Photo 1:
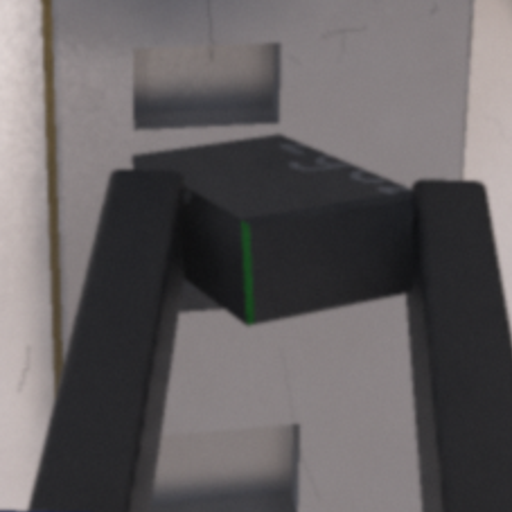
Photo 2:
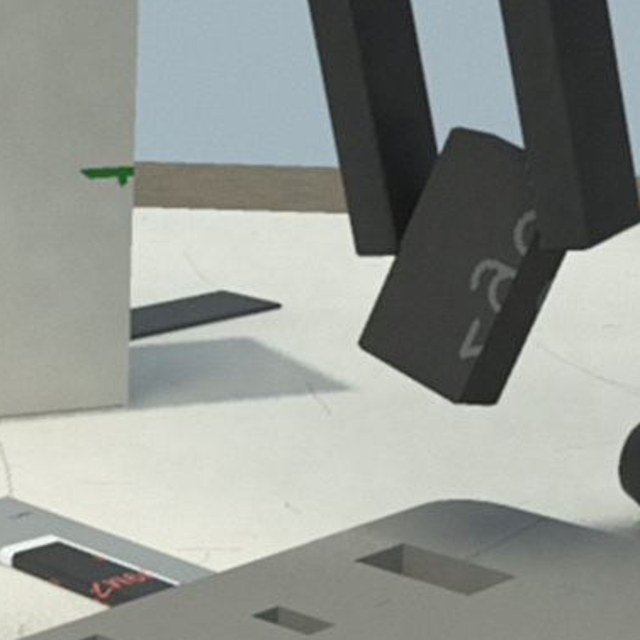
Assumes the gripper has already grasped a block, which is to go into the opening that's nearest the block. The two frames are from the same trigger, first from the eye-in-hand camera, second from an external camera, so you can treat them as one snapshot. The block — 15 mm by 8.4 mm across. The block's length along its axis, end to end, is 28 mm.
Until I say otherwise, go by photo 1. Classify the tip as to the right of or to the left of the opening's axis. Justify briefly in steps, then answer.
Tip at (207, 186), opening at (207, 86)
Gap along the axis ≈ 22.5 mm
Pushed straight in, it lands at (186, 96)
Its miss has a component of 22.8 px left
Scale that way ≈ 9.1 px/mm
Offset = 22.8 / 9.1 = 2.5 mm
So: Left

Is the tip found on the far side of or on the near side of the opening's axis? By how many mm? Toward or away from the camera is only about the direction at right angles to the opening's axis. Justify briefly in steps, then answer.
Photo 1: tip at (207, 186), opening at (207, 86)
Photo 2: tip at (424, 377), opening at (435, 568)
Let g be the gap along the axis, d the offset away from photo 1's camera, and s the offset to the right in photo 1
s ≈ -2.5 mm
In photo 1 it looks 9.2 mm out along the axis: 0.39 g + 0.92 d + 0.02 s = 9.2
In photo 2 it looks 21.5 mm out along the axis: 0.95 g - 0.3 d - 0.12 s = 21.5
Solving: g = 22.5 mm, d = 0.5 mm
So: 0.5 mm to the far side

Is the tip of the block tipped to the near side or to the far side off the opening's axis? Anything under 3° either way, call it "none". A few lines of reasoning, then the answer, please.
Tip at (207, 186)
20 mm back along its center line: (295, 235)
If it were straight, that would be at (233, 293)
The difference has a component of 32.0 px to the near side
At about 10.65 px/mm, that's 32.0 / 10.65 = 3.0 mm
Its back end leans asin(3.0 / 20) = 9° that way, so its tip points to the far side
So: Far side

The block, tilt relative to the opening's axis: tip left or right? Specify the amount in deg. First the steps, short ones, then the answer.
Tip at (207, 186)
20 mm back along its center line: (295, 235)
If it were straight, that would be at (233, 293)
The difference has a component of 74.4 px right
At about 12.15 px/mm, that's 74.4 / 12.15 = 6.1 mm
Its back end leans asin(6.1 / 20) = 18° that way, so its tip points left
So: 18° left

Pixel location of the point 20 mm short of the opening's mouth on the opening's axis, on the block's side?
(229, 163)

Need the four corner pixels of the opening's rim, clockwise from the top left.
(132, 48), (281, 42), (279, 123), (133, 130)

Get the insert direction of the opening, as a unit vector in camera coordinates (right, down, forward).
[-0.17, -0.30, 0.94]

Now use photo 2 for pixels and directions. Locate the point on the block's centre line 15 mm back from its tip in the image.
(478, 257)

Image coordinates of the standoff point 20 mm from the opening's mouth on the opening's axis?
(445, 401)

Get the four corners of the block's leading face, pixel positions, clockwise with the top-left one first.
(360, 349), (396, 352), (489, 406), (454, 404)

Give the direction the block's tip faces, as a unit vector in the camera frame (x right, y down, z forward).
[-0.35, 0.89, 0.30]

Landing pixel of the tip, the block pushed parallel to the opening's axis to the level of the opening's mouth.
(413, 565)
